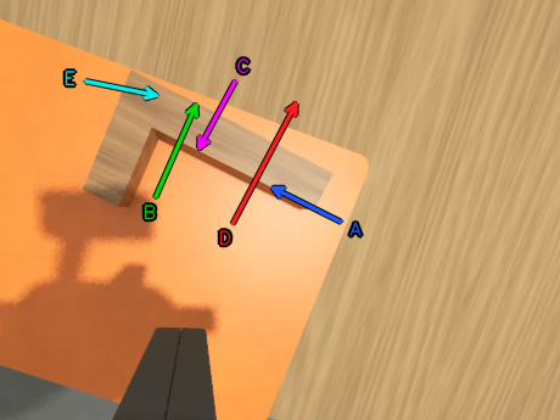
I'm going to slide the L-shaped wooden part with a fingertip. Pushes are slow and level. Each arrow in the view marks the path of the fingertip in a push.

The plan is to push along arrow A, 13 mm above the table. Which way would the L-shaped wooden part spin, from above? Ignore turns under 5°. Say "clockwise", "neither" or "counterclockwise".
neither
